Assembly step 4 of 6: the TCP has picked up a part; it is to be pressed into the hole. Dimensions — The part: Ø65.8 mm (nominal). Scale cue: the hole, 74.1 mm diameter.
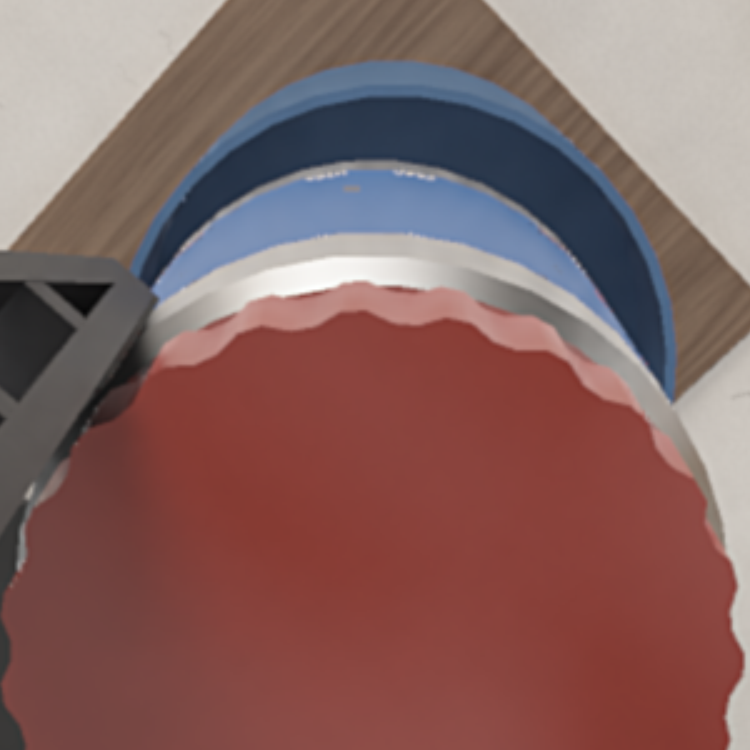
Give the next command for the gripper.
It's lined up and straight, so push it straight in.
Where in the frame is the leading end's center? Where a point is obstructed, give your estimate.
[374, 414]
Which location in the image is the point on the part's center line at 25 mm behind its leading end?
[373, 472]
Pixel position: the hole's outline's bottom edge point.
[393, 626]
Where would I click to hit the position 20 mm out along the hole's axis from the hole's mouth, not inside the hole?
[396, 418]
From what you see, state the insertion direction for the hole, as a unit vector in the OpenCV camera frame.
[0.00, -0.38, 0.93]
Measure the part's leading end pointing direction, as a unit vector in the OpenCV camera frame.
[0.00, -0.38, 0.92]
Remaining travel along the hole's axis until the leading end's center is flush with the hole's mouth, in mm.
Unclear from nearly end-on: probably 4 to 26 mm. A look from the side would settle it.
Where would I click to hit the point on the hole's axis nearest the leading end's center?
[395, 393]
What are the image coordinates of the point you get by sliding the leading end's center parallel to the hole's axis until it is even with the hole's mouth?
[374, 398]
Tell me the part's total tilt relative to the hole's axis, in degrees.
0 deg
